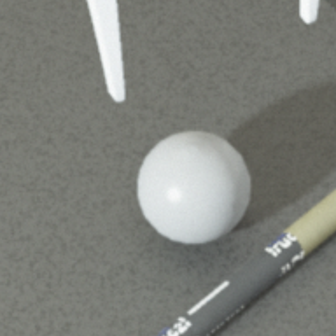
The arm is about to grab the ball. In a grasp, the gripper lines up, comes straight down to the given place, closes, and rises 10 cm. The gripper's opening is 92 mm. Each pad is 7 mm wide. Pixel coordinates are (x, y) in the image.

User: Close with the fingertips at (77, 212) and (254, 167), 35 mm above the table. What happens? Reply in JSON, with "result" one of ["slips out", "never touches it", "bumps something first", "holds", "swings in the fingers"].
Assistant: {"result": "holds"}
